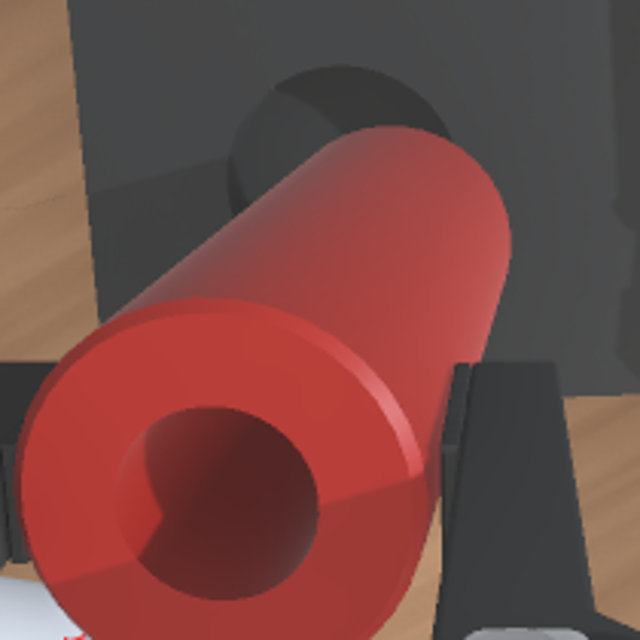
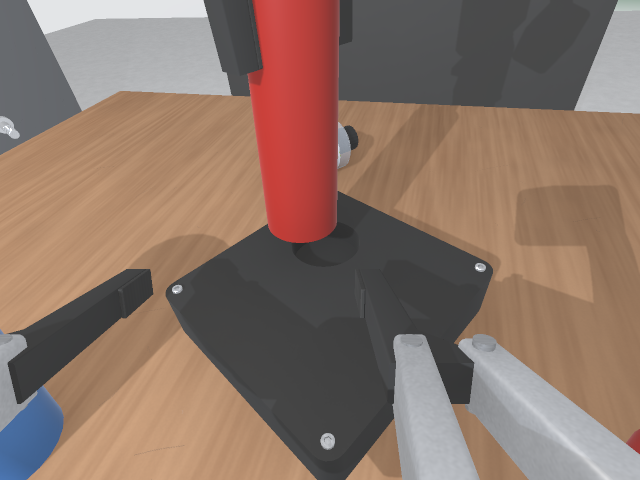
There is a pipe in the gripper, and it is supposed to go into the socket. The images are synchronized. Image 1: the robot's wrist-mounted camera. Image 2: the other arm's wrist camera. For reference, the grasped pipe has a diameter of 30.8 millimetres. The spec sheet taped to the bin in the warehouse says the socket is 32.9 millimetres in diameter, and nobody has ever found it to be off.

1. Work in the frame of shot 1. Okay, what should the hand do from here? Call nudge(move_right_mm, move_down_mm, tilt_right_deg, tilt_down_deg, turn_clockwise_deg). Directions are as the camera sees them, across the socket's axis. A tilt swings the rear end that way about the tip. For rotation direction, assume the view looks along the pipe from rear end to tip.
nudge(-8.2, -5.2, 3, 0, 0)
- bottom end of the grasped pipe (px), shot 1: [393, 242]
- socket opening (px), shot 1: [344, 182]
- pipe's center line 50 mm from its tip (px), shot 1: [320, 350]
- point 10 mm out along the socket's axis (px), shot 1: [335, 196]
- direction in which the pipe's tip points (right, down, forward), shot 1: [0.04, -0.22, 0.98]
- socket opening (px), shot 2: [325, 242]
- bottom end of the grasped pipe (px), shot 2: [302, 221]
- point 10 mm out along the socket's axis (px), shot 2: [324, 225]
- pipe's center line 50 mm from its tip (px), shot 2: [295, 108]
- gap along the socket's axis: 14.9 mm
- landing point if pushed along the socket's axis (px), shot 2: [305, 245]
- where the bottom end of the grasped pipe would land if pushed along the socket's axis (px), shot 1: [403, 219]
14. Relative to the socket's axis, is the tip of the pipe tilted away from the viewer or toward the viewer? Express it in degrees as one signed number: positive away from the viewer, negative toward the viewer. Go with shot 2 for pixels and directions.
-2
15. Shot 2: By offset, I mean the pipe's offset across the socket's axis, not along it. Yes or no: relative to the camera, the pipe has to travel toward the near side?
No
